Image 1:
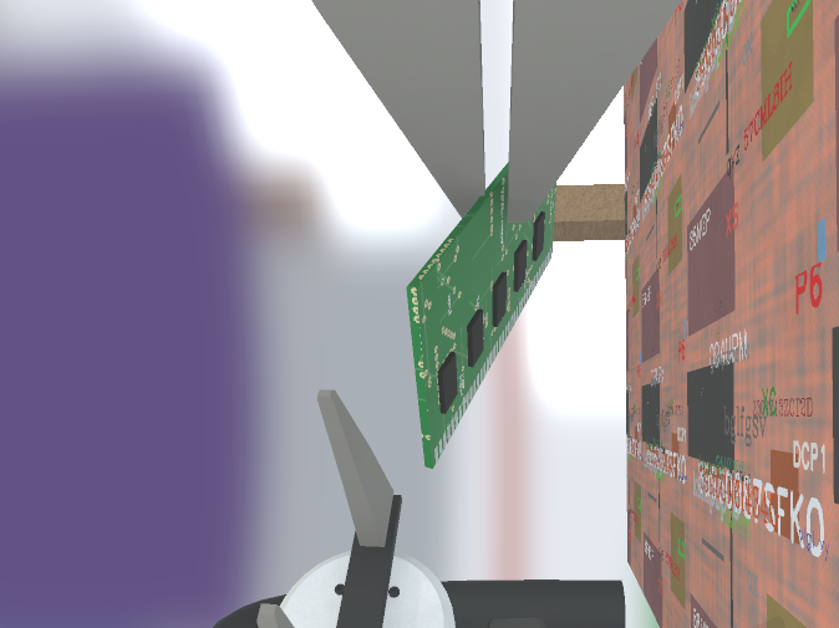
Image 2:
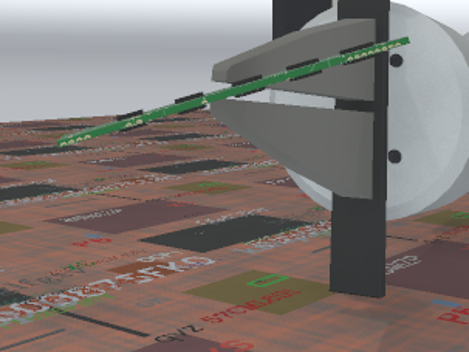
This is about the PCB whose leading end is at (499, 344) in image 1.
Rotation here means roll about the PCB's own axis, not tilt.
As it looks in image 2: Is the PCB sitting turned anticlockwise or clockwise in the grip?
anticlockwise
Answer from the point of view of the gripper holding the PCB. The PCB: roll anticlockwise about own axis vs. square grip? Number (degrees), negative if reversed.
-19
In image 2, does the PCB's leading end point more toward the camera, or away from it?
toward
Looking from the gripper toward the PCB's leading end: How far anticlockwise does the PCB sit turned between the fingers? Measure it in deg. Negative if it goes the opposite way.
-19
